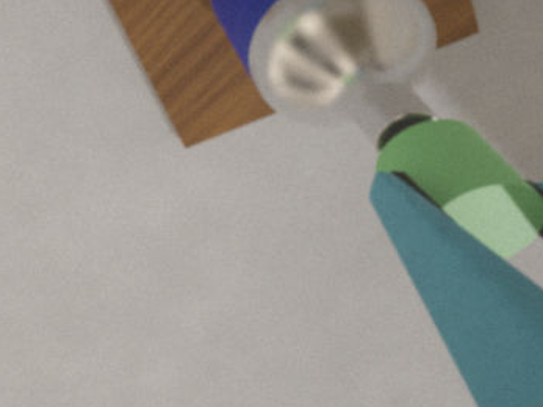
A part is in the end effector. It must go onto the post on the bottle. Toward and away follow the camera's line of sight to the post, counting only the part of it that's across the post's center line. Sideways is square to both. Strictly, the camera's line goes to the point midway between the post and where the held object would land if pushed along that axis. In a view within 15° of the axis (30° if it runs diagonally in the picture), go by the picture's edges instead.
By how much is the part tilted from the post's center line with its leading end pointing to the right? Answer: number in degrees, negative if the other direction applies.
-1

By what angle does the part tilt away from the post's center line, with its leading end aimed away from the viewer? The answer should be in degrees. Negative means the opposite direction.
-2

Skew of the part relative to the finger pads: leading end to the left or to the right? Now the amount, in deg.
2° left

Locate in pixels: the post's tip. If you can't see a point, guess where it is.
[410, 139]

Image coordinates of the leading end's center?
[426, 158]

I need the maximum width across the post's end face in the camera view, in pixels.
72

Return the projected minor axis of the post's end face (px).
49

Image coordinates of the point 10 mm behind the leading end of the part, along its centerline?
[460, 198]

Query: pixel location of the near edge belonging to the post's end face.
[394, 119]

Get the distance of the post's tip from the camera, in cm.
14.7 cm

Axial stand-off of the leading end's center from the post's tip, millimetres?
5.7 mm

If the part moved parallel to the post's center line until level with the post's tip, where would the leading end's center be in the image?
[410, 138]
